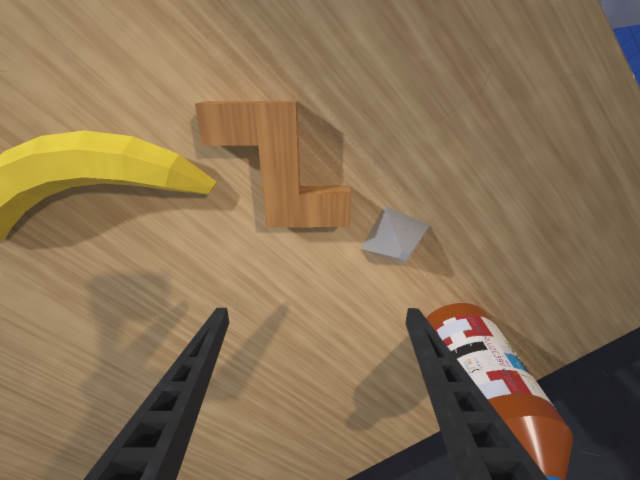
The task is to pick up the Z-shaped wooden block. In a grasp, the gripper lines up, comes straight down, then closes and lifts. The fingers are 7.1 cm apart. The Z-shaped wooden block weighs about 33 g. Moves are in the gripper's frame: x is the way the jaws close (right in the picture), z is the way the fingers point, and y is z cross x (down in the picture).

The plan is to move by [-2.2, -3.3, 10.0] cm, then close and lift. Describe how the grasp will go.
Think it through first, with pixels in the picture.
Open fingertips: [227, 168] and [340, 169]
Their height above the table: 0.8 cm
Way in: clear.
The fingers overlap it by 1.0 cm from their tips.
Width at the pads: 2.1 cm
Once gripped, the pads press on it head-on.
Weight: about 33 g
Center of mass: [280, 167], 0.2 cm horizontally from the middle of where it's gripped
The pads can hold that.
Answer: It's held firmly, and lifts cleanly.

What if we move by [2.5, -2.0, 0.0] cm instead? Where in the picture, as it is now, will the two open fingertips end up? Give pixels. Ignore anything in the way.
[289, 273] and [480, 273]

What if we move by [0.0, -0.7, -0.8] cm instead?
[220, 314] and [414, 315]

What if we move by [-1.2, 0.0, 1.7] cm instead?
[210, 290] and [369, 290]

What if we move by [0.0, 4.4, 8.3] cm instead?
[266, 283] and [368, 284]
